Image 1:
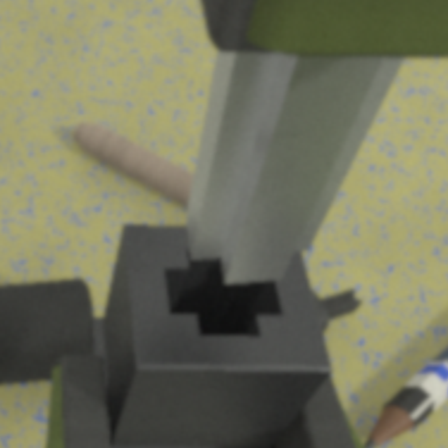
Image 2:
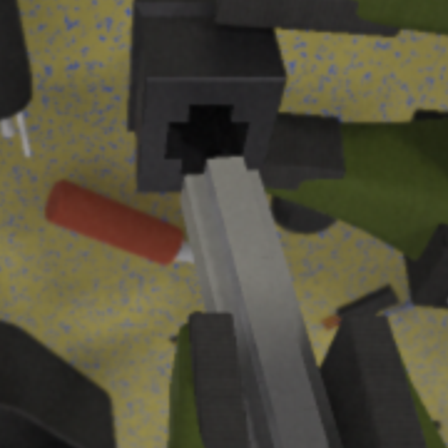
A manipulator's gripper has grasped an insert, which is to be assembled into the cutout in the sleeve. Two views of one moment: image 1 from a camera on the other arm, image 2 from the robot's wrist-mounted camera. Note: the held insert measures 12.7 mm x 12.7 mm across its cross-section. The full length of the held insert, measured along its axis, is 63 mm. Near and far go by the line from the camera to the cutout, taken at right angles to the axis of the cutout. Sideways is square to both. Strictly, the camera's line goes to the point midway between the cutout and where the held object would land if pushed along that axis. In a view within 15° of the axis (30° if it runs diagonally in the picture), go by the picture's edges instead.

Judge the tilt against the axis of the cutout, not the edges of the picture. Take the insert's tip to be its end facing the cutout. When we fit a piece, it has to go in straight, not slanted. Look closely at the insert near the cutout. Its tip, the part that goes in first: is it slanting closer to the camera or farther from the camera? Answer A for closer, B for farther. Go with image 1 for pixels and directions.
B
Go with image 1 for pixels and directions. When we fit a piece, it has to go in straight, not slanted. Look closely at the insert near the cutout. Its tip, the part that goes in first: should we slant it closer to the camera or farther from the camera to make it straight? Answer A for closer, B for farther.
A
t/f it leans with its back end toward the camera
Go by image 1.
true
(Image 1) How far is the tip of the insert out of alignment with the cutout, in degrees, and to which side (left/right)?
4 degrees, right
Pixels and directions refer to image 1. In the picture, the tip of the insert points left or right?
right
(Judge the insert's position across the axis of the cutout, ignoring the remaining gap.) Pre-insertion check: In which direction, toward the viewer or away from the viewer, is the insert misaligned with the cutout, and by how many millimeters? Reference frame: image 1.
Toward the viewer, 2 mm
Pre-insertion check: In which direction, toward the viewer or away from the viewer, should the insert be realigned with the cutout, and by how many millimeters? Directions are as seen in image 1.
Away from the viewer, 2 mm
